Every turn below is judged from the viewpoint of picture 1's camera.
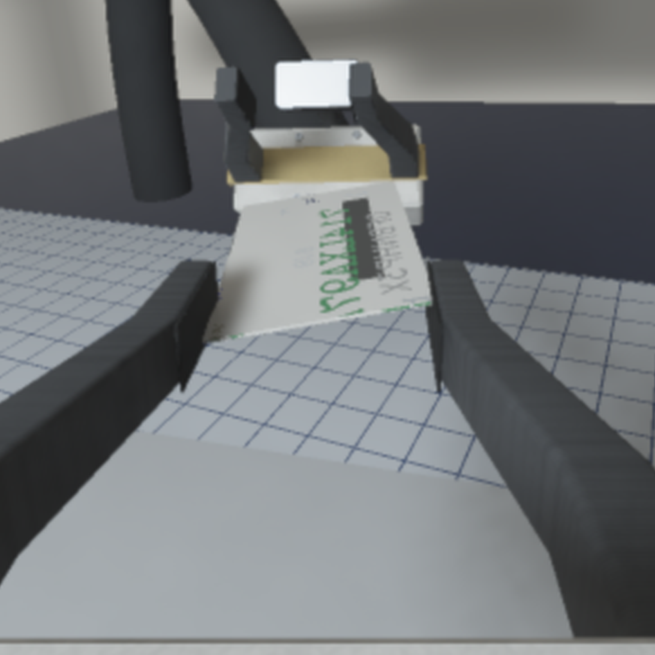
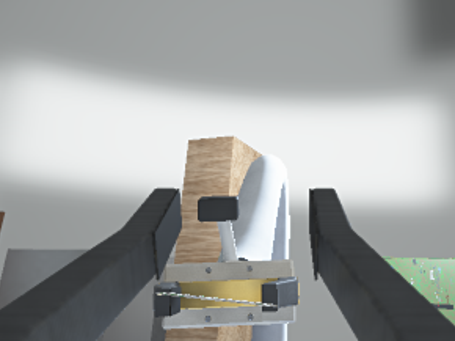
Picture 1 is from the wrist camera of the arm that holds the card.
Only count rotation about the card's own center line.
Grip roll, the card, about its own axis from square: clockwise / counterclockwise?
Counterclockwise

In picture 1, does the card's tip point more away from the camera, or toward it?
Away
